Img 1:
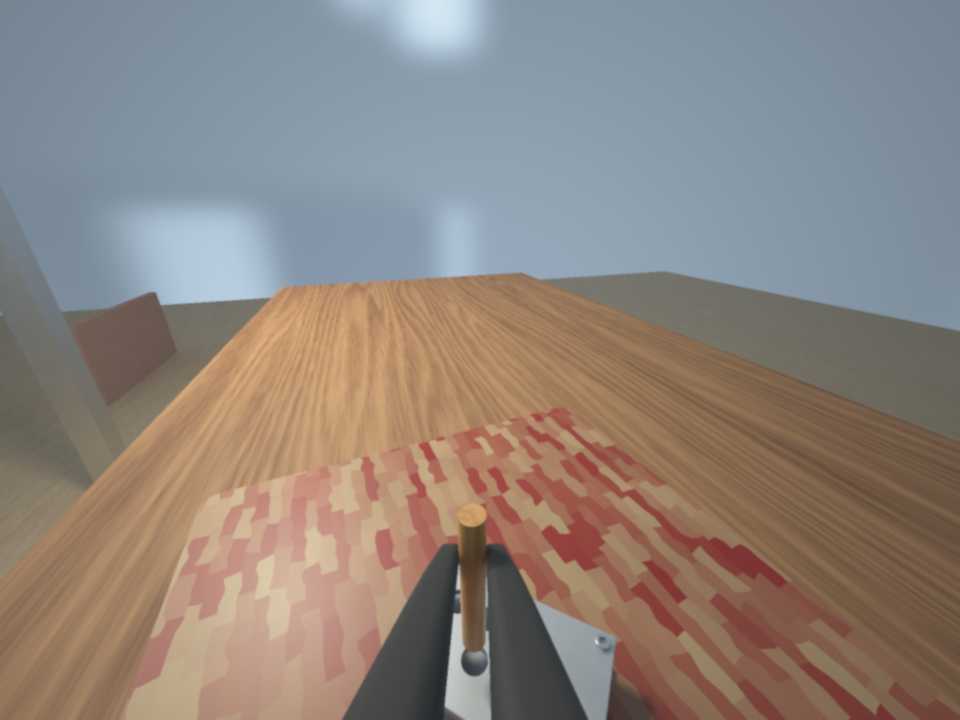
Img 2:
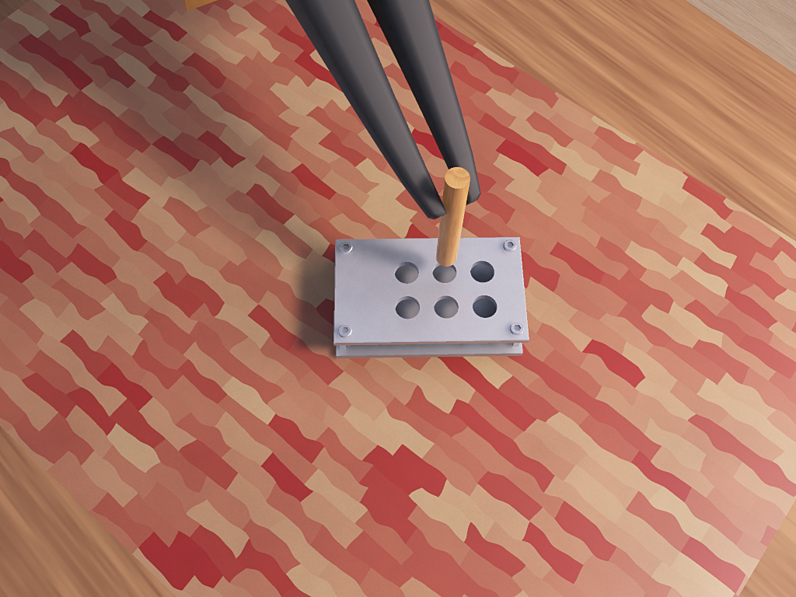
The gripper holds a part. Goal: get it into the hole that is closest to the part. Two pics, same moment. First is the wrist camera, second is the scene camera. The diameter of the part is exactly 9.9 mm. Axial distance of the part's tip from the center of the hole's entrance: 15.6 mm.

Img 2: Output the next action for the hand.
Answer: It's lined up and straight, so slide it straight in.
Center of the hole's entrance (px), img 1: [474, 659]
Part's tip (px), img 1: [474, 638]
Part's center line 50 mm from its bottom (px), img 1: [472, 553]
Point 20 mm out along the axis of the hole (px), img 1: [473, 631]
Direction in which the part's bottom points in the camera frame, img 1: [0.00, 0.92, 0.39]
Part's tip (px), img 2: [446, 257]
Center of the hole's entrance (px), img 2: [444, 272]
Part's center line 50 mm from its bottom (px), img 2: [454, 202]
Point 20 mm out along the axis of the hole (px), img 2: [447, 253]
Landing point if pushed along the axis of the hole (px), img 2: [444, 271]
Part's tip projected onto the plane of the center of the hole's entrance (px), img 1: [474, 661]
